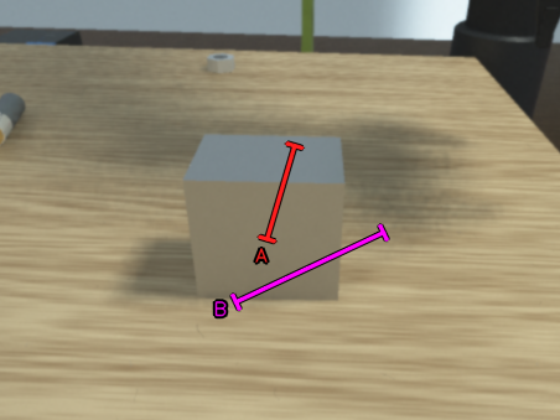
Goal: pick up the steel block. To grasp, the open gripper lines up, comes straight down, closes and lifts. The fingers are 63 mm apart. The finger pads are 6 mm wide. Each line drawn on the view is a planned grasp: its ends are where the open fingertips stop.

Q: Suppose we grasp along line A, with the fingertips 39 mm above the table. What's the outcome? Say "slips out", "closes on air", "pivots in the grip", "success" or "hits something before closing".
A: success
